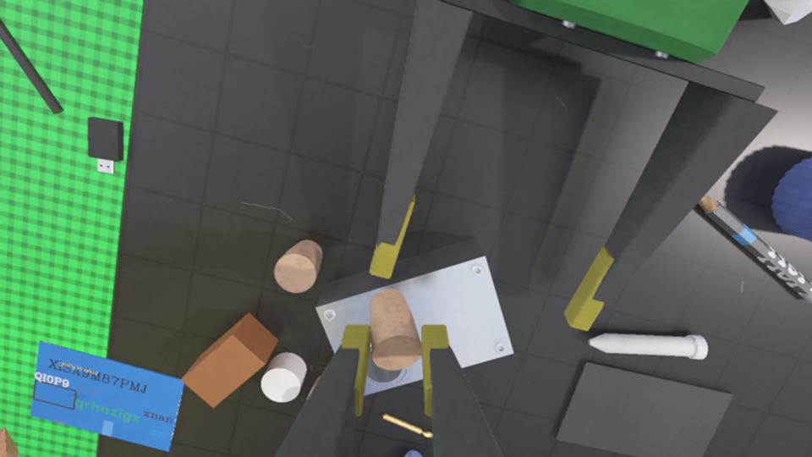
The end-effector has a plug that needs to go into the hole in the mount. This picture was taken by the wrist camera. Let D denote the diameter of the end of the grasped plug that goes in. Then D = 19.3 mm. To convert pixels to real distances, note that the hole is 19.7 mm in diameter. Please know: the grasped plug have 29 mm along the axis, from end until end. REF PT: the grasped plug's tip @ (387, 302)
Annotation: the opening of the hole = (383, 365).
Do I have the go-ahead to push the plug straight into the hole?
No. Swing the plug's back end 11.2° left and 17.7° closer to the camera, pivoting on its tip. Shift the plug 39.2 mm farther from the camera. Then push it straight in.
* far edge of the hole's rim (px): (381, 382)
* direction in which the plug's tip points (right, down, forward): [-0.17, -0.56, 0.81]
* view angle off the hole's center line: 32.8°
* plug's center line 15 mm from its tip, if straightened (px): (386, 317)
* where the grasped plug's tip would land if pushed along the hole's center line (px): (388, 293)
